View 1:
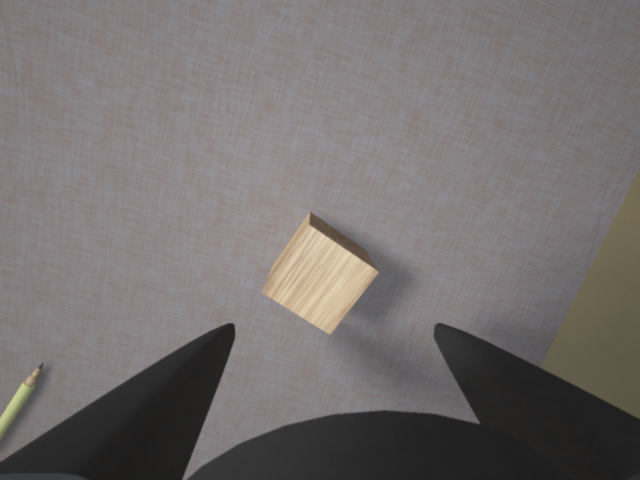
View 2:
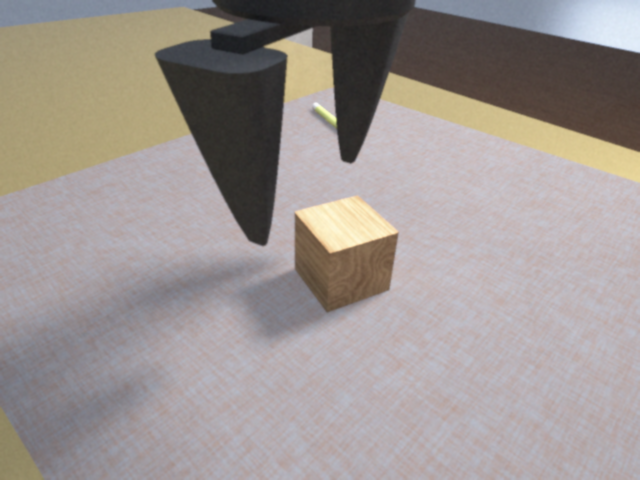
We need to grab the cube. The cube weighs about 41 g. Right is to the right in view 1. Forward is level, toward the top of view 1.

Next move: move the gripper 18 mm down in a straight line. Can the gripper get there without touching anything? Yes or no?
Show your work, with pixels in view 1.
Path of the gripper's tip: [335, 330] to [332, 312]
Height above the table: 54 mm to 35 mm
Nothing is in the way.
Answer: Yes
